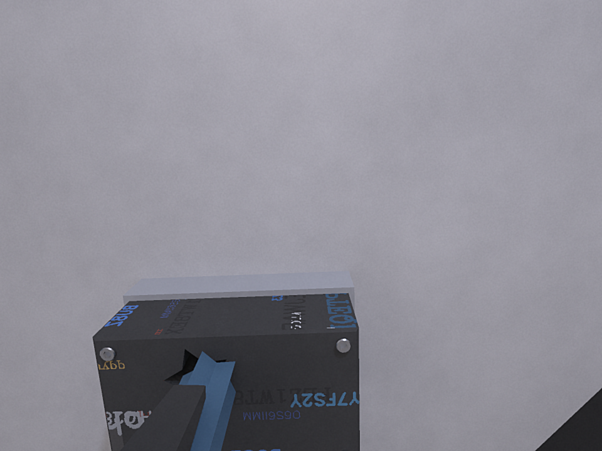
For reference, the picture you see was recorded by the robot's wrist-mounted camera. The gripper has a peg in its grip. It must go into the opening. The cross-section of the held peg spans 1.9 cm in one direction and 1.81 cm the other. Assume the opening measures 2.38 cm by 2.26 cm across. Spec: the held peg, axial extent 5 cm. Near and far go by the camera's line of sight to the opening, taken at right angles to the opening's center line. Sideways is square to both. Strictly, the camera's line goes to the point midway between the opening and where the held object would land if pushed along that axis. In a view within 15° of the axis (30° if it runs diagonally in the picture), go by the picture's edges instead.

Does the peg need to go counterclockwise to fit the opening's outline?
Yes
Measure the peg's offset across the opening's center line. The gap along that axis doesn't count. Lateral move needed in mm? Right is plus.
-4 mm
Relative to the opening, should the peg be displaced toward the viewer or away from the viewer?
Away from the viewer
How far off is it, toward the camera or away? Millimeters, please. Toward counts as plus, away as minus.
+3 mm
